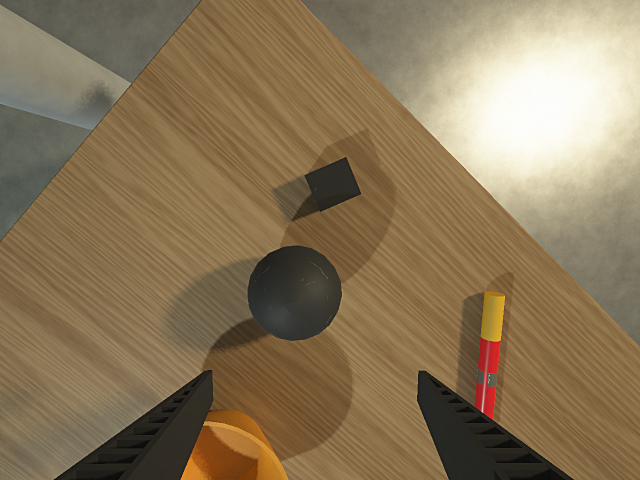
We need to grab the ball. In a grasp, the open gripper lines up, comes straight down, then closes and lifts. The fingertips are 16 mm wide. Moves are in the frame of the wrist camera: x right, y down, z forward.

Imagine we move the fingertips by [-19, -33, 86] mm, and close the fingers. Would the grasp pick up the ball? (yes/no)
yes

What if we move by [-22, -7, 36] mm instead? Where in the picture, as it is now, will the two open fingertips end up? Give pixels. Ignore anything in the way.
[195, 348] and [365, 349]

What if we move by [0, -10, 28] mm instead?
[227, 348] and [403, 348]

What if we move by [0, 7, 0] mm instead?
[212, 398] and [417, 398]

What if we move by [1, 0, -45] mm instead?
[177, 436] and [453, 436]

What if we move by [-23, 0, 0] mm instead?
[168, 385] and [373, 385]

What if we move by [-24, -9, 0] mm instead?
[166, 368] and [371, 368]

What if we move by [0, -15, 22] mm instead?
[224, 342] and [406, 342]
